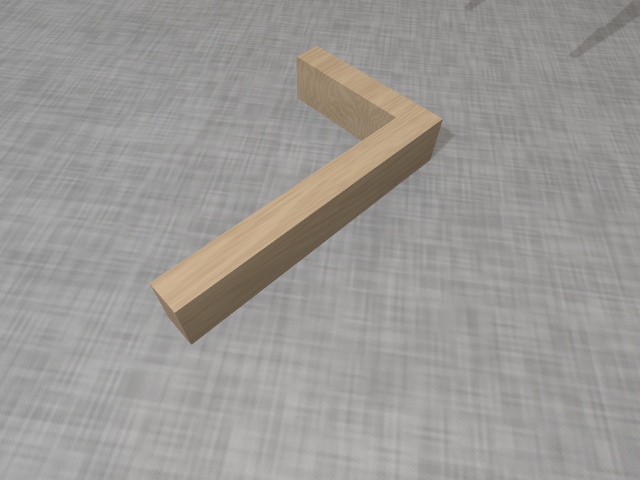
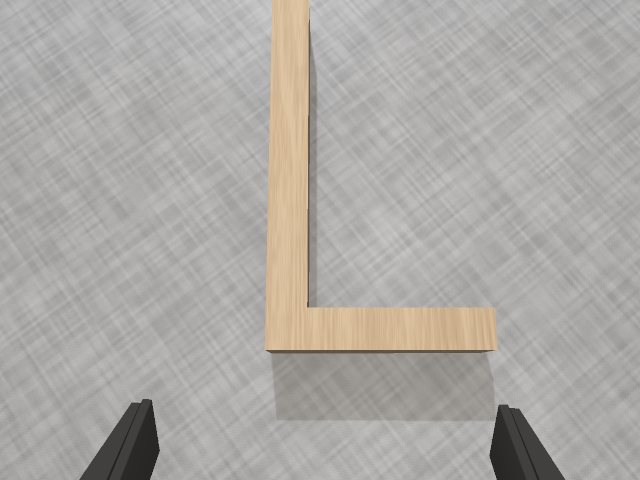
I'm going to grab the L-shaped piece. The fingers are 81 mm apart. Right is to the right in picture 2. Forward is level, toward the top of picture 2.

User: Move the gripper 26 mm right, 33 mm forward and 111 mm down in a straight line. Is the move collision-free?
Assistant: No.
